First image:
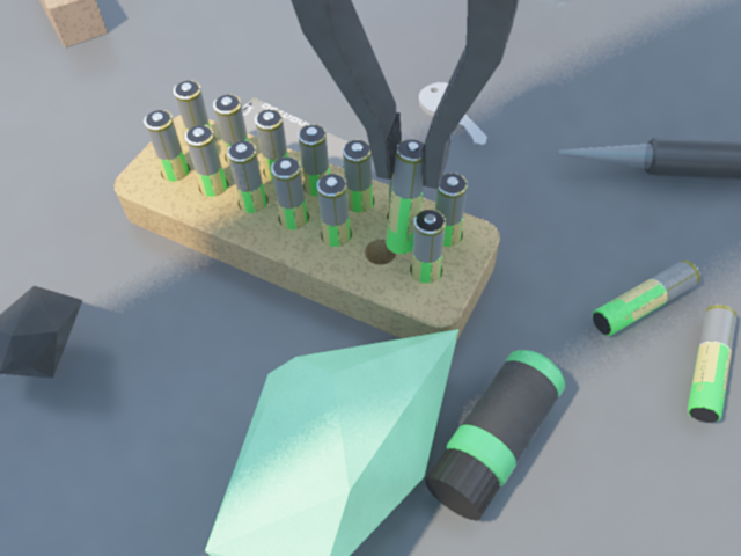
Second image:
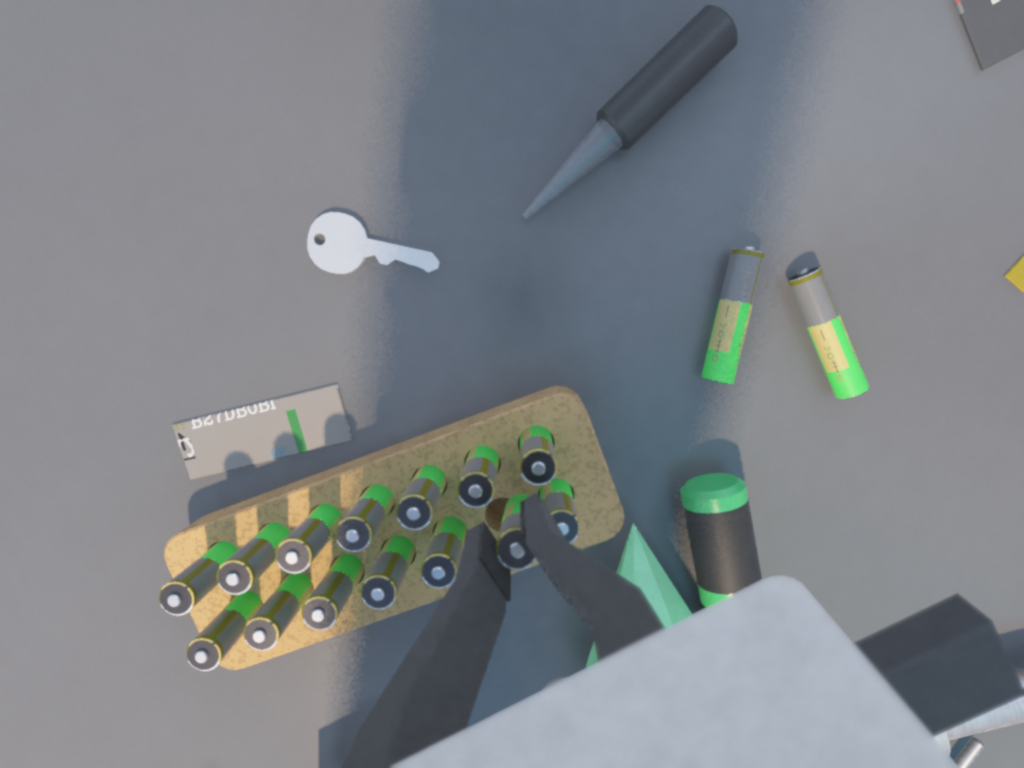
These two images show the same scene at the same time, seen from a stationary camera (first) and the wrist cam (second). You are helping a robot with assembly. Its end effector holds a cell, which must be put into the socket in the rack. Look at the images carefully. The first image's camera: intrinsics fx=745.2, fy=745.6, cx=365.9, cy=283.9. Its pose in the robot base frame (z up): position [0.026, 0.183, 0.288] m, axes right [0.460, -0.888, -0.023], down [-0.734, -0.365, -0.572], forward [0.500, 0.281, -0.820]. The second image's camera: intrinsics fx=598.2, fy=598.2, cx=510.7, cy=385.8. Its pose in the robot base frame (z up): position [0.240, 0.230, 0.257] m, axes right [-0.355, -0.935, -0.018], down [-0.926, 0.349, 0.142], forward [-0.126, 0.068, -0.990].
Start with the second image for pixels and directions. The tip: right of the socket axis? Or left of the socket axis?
Right
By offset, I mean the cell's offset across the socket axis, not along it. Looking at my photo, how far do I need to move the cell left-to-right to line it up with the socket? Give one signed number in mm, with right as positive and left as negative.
-6.1 mm
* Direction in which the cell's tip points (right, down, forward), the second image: [0.04, -0.01, 1.00]
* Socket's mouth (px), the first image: [380, 251]
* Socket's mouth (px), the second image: [502, 514]
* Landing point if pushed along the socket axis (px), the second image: [521, 502]
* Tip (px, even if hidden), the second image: [521, 510]
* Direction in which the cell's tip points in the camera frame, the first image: [-0.06, 0.65, 0.75]
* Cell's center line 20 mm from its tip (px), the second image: [519, 525]
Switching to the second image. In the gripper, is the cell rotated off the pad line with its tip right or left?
Left
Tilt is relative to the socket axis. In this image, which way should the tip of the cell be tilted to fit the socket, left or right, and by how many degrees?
Left, 2 degrees
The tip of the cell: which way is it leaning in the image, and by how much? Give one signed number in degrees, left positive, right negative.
-2°
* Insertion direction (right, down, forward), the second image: [0.02, -0.14, 0.99]
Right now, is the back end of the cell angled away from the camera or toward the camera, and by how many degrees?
Toward the camera, 7 degrees
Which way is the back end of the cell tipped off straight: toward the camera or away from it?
The back end is tipped toward the camera.
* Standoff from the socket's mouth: 6.8 mm
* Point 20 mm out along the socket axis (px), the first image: [380, 217]
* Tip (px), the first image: [400, 244]
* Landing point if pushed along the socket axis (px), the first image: [400, 255]
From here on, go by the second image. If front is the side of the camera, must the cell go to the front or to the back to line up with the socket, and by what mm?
To the back, 4.5 mm.
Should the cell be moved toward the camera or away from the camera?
away from the camera
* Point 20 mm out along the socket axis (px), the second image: [500, 538]
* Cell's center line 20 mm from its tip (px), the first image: [405, 203]
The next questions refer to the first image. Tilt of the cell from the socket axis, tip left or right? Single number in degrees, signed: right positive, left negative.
-4
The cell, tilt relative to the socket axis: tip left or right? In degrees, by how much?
4° left
